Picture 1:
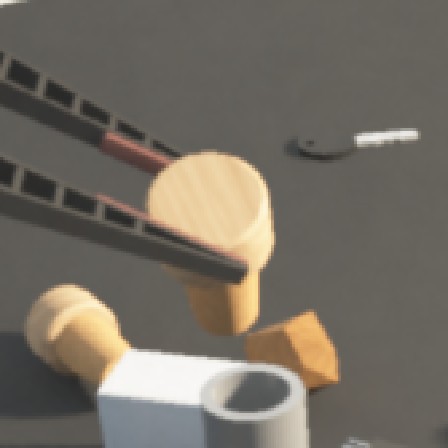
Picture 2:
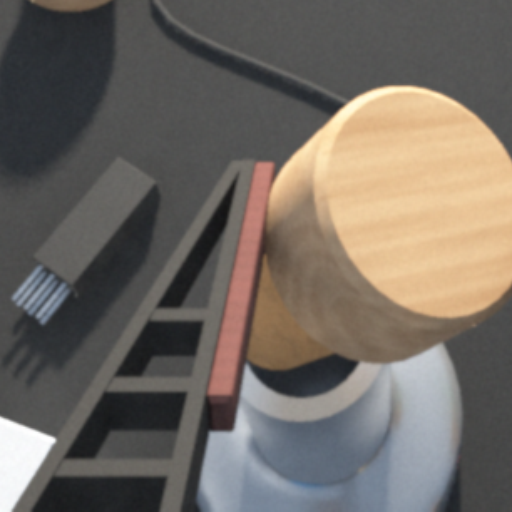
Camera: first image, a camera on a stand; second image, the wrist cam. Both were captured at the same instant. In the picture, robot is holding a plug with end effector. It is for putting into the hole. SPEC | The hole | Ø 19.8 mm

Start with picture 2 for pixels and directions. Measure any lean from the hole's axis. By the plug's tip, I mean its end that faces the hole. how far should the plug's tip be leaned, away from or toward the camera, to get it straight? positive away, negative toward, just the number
-10°
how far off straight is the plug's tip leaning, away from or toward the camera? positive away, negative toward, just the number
+10°
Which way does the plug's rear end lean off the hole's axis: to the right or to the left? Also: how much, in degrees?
Right, 26 deg
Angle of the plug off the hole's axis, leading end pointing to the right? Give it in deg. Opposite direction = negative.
-26
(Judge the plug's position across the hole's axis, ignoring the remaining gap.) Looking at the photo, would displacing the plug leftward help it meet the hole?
No
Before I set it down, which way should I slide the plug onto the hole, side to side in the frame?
Right
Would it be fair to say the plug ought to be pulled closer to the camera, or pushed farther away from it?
pushed
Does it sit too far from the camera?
No.
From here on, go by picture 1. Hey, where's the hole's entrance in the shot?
[251, 391]
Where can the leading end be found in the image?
[225, 309]
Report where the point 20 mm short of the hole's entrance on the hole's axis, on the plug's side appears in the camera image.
[245, 321]
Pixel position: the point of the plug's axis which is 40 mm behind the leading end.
[207, 209]
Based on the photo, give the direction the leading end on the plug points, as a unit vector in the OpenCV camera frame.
[0.00, 0.40, 0.92]
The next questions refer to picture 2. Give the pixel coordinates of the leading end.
[276, 309]
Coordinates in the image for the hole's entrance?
[305, 328]
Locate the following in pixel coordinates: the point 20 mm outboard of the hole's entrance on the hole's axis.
[295, 282]
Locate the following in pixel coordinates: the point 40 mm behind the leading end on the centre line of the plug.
[416, 208]
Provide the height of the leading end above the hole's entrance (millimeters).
22.2 mm
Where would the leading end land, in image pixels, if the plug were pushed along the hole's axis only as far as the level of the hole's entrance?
[289, 359]
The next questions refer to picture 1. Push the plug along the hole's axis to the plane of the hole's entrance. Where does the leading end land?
[233, 387]
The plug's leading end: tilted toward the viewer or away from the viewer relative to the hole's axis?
Away
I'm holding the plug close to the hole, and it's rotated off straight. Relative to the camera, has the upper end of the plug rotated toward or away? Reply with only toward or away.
toward
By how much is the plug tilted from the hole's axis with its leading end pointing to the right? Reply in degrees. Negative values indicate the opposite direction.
+2
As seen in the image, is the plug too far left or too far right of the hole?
Too far left
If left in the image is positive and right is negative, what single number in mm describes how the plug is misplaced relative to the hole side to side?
+4.3 mm
